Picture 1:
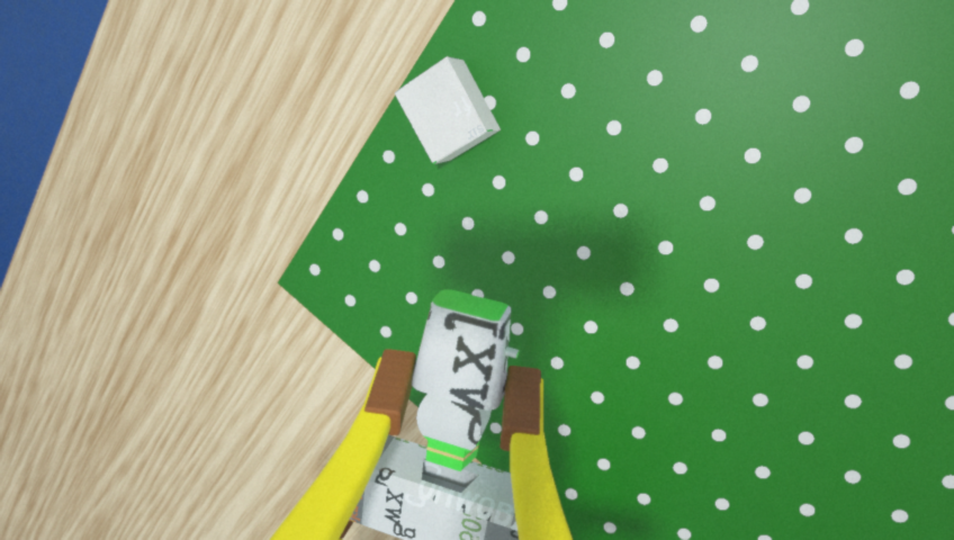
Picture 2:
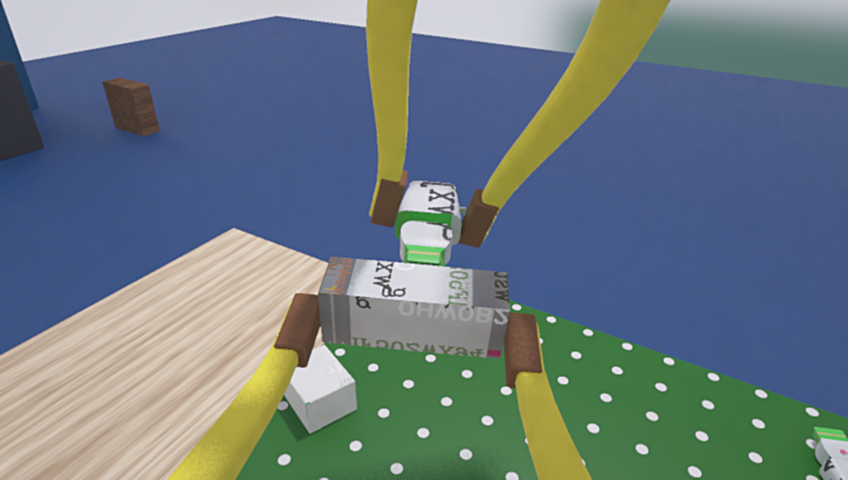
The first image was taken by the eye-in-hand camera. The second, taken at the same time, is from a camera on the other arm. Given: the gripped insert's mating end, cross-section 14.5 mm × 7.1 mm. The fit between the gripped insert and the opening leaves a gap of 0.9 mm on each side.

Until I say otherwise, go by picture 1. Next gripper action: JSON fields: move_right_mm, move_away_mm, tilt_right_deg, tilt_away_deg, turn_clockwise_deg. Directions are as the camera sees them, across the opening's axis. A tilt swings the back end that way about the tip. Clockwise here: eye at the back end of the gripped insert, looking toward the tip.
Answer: {"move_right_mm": 0.5, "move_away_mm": -0.2, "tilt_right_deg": 0, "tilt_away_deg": 0, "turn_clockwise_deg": 0}
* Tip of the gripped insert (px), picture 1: [447, 458]
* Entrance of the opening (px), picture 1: [446, 476]
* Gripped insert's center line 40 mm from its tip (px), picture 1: [467, 331]
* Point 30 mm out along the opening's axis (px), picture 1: [460, 385]
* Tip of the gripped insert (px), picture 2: [422, 269]
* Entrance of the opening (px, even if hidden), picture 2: [422, 281]
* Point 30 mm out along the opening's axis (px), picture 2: [429, 227]
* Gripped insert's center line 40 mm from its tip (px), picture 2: [430, 204]
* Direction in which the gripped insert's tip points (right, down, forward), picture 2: [-0.08, 0.58, -0.81]
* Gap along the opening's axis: 5.8 mm
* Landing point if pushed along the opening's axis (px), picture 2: [421, 281]
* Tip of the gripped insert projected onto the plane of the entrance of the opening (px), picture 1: [444, 475]
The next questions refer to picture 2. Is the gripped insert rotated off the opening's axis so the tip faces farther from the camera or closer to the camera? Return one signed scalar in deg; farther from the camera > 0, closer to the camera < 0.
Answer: 0.0
